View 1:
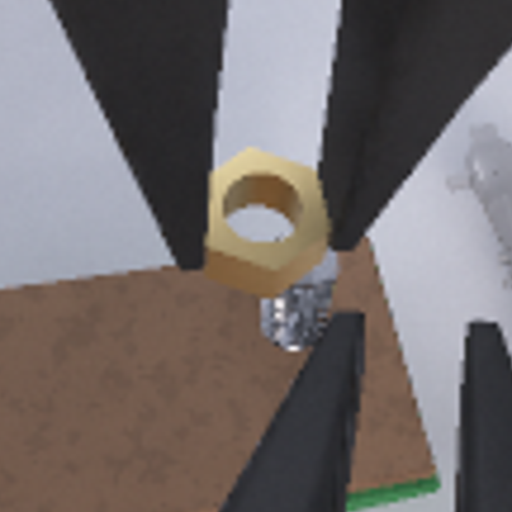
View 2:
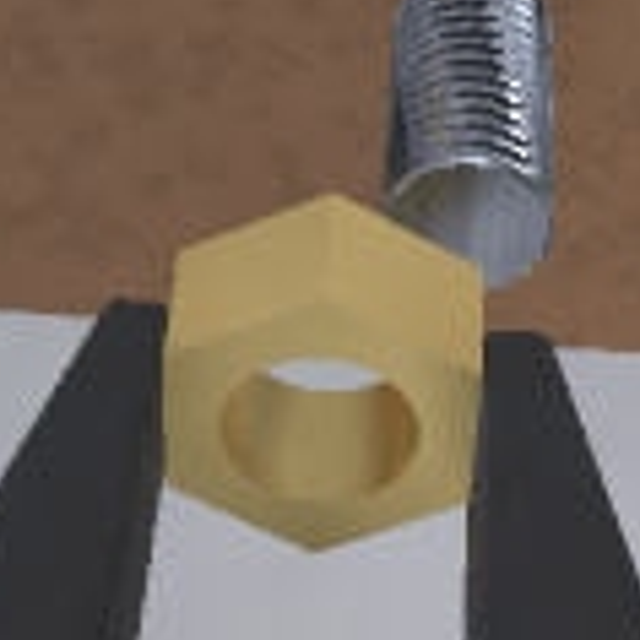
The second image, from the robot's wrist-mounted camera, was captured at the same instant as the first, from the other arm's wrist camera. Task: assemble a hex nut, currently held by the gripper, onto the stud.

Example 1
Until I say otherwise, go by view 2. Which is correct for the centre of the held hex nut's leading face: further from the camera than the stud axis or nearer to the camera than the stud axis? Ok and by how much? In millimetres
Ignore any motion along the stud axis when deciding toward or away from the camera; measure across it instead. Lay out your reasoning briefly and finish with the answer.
View 2: leading end at (327, 322), stud at (467, 227)
View 1: leading end at (257, 239), stud at (304, 256)
Let g be the gap along the axis, d the offset away from view 2's camera, and s the offset to the right in view 2
s ≈ -8.8 mm
In view 2 it looks 6.4 mm out along the axis: 0.62 g + 0.79 d + 0.03 s = 6.4
In view 1 it looks 1.3 mm out along the axis: 0.5 g - 0.8 d + 0.31 s = 1.3
Solving: g = 9.6 mm, d = 0.9 mm
Answer: 0.9 mm further
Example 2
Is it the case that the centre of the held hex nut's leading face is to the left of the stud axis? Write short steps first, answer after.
Leading end at (327, 322), stud at (467, 227)
Gap along the axis ≈ 9.6 mm
Pushed straight on, it lands at (336, 230)
Its miss has a component of 130.5 px to the left
Scale that way ≈ 14.82 px/mm
Offset = 130.5 / 14.82 = 8.8 mm
Answer: Yes
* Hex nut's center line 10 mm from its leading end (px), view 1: (262, 207)
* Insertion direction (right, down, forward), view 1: [-0.16, 0.57, 0.80]
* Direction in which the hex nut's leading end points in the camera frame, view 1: [-0.18, 0.55, 0.82]
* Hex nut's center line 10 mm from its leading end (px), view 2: (319, 430)
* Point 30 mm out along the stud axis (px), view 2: (458, 544)
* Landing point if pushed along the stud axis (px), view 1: (254, 268)
